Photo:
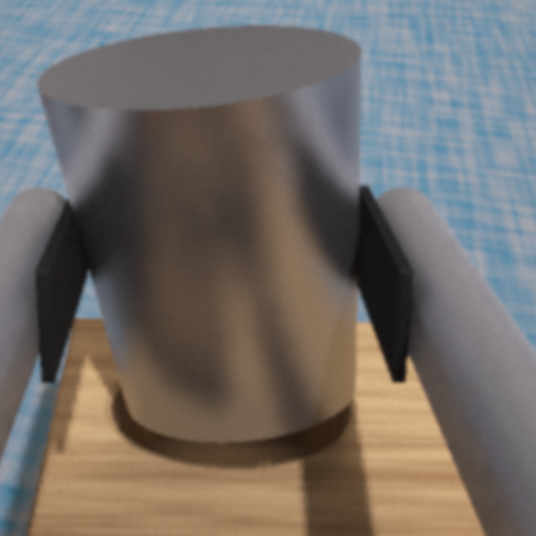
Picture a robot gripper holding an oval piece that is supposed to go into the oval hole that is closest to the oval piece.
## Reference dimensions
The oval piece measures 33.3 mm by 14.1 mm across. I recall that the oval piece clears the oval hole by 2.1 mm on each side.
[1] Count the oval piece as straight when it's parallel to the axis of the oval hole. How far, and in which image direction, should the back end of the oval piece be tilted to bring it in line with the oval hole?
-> 5.6° to the right

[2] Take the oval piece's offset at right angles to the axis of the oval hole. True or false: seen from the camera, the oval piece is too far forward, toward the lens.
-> True

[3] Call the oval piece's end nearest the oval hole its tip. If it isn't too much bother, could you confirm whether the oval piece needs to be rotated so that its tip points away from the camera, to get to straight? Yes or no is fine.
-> No

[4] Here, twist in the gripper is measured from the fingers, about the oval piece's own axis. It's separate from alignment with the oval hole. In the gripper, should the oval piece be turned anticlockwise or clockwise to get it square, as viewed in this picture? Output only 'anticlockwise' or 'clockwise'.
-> clockwise

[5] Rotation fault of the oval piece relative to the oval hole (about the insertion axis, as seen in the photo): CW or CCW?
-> CCW

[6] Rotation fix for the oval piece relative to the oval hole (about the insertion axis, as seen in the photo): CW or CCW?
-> CW

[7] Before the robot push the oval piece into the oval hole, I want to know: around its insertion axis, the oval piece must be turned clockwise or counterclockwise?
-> Clockwise

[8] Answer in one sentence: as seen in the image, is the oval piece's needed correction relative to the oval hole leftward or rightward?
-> Its needed correction is leftward.
